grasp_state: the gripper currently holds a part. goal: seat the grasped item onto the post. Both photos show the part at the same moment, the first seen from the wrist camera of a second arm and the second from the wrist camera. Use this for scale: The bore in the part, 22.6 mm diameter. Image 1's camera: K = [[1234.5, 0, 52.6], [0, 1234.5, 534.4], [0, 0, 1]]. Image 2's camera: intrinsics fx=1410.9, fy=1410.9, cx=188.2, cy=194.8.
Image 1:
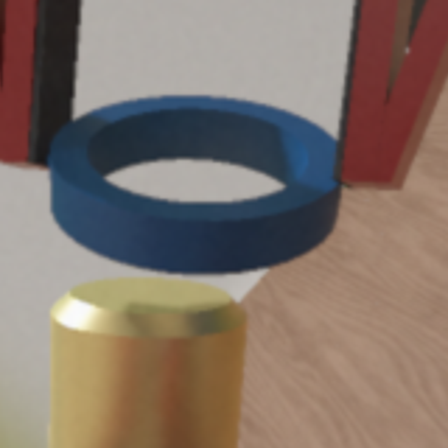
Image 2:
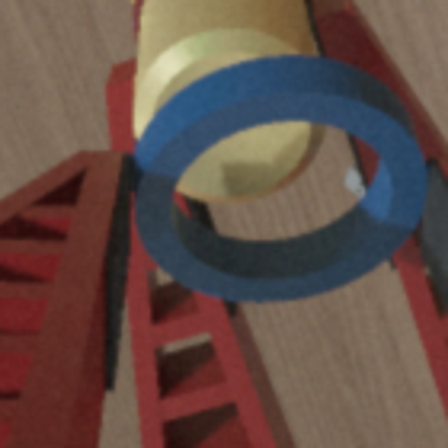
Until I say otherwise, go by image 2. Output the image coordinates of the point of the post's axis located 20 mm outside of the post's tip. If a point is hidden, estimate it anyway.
[237, 212]
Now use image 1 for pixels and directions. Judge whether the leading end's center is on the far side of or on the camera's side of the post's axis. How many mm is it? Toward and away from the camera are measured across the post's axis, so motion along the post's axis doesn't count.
camera's side, 1.0 mm
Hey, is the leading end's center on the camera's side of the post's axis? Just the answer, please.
yes
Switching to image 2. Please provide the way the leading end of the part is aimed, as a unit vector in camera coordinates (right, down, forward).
[-0.09, -0.70, 0.71]
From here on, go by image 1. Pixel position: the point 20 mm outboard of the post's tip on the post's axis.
[158, 101]
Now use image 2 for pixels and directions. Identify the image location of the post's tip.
[231, 126]
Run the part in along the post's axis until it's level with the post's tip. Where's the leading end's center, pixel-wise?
[269, 126]
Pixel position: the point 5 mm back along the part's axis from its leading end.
[280, 198]
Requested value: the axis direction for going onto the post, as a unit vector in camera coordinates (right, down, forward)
[0.00, -0.47, 0.88]
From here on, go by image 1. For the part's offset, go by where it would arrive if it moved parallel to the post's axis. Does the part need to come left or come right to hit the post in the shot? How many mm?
Left, 4.1 mm
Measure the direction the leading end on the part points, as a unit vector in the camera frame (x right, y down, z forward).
[0.00, 0.75, 0.66]
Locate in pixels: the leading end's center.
[192, 206]
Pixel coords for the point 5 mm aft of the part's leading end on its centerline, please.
[196, 160]
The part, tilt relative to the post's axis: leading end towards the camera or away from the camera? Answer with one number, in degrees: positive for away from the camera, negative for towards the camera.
17
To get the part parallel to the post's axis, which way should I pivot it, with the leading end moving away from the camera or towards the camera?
towards
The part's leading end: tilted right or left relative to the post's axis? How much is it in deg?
left, 1°
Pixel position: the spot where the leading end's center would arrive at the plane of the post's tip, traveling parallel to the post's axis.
[187, 297]
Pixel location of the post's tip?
[149, 294]
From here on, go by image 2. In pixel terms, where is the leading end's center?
[274, 165]
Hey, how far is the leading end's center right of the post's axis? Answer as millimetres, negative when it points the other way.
4.2
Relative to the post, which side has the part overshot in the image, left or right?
Right
